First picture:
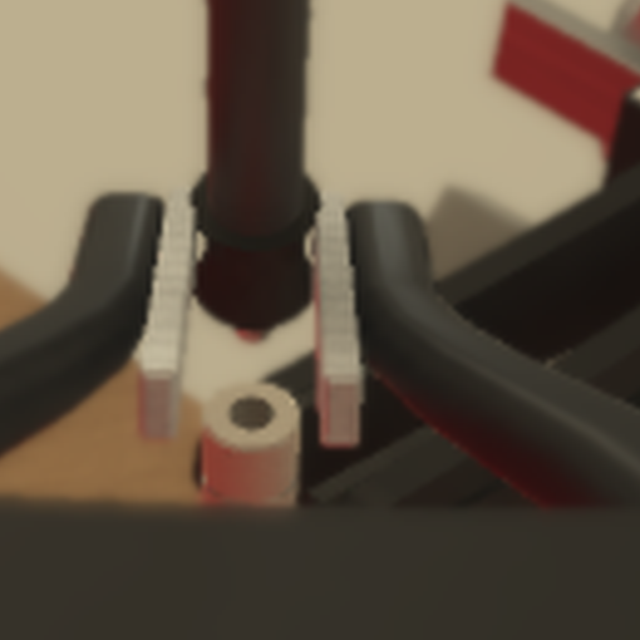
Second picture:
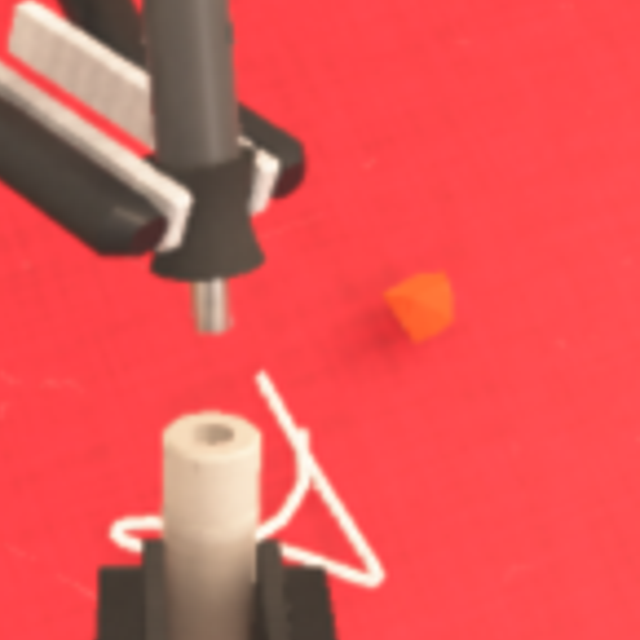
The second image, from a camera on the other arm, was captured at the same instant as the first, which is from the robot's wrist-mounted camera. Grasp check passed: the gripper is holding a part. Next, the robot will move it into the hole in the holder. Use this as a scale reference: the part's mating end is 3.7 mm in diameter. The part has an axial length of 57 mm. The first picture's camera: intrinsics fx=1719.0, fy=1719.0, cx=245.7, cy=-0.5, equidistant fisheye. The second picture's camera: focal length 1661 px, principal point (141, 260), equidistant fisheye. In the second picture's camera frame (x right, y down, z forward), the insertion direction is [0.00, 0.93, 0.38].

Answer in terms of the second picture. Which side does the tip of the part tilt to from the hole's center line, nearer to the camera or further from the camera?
nearer
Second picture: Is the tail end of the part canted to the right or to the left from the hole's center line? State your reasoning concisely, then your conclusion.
Tip at (212, 327)
20 mm back along its center line: (194, 108)
If it were straight, that would be at (216, 113)
The difference has a component of 22.2 px to the left
At about 11.67 px/mm, that's 22.2 / 11.67 = 1.9 mm
Its tail end leans asin(1.9 / 20) = 5° that way, so its tip points to the right
Answer: left
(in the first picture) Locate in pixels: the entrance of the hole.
(251, 413)
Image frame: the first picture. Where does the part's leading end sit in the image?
(253, 328)
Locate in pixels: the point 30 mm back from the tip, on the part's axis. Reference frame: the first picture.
(257, 68)
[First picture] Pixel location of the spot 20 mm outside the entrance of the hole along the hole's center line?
(256, 244)
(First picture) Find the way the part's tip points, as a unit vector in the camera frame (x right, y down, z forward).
[-0.01, 0.77, 0.64]
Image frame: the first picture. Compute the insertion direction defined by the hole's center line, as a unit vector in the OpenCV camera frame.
[-0.02, 0.85, 0.53]
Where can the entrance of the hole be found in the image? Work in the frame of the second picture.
(211, 433)
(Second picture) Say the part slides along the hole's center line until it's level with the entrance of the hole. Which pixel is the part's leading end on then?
(210, 433)
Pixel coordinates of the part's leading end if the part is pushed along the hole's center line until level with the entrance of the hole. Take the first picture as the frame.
(250, 414)
